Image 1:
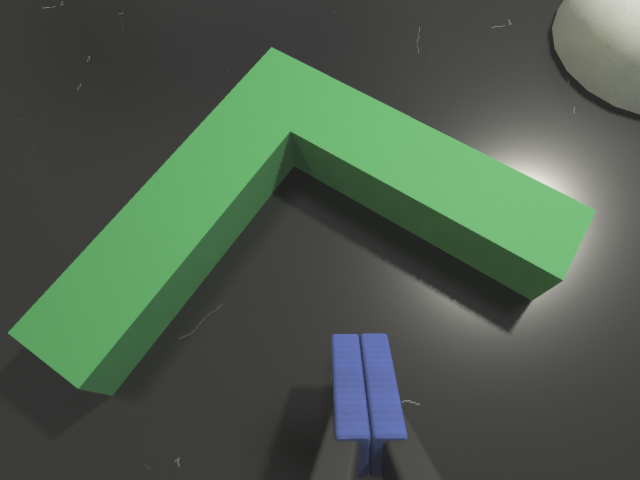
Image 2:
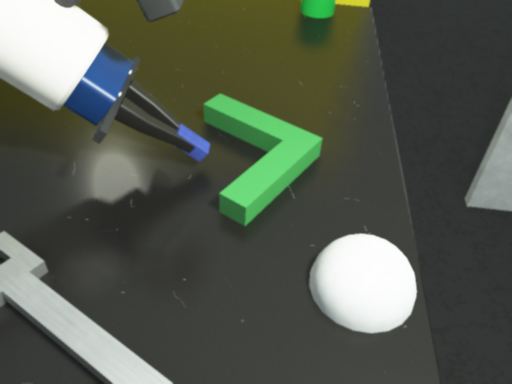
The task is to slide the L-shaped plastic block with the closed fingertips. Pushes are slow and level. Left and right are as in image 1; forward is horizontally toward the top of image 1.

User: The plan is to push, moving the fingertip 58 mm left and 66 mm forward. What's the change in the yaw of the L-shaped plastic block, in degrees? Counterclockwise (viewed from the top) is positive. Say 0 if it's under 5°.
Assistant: -25
